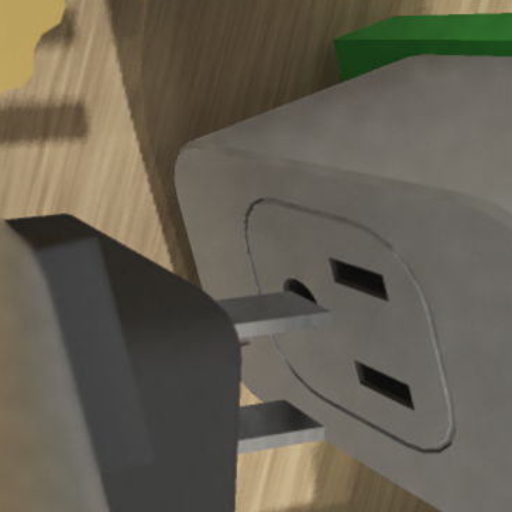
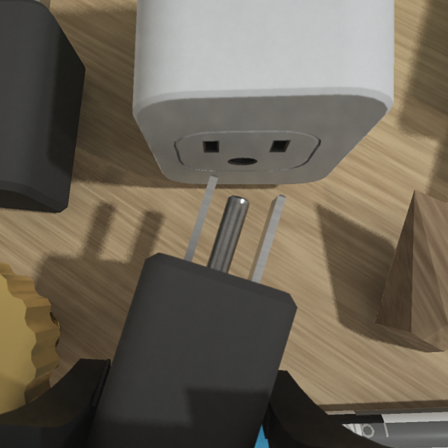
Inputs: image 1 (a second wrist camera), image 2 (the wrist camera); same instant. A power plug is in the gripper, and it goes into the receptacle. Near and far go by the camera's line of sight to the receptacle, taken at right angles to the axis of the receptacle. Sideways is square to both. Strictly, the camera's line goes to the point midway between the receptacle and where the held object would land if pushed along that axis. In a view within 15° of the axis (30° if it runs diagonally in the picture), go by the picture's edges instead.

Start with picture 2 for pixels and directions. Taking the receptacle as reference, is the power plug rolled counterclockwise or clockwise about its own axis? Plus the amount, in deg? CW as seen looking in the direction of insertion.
clockwise, 4 degrees

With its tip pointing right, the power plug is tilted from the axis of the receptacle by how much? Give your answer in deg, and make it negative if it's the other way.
15

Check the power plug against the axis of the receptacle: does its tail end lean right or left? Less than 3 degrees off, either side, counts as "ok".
left

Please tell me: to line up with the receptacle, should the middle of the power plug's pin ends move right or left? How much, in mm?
left, 0.1 mm
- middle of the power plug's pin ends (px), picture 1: [277, 344]
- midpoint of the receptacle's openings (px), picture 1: [336, 317]
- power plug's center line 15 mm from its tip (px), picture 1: [157, 361]
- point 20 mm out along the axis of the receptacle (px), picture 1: [183, 384]
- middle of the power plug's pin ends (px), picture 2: [243, 193]
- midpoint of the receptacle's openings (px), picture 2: [243, 154]
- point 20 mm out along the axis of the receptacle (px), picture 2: [241, 253]
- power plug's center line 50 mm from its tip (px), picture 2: [166, 435]
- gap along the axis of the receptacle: 8.0 mm
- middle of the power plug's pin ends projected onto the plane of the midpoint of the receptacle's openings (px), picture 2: [244, 153]
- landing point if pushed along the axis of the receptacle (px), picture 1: [337, 318]
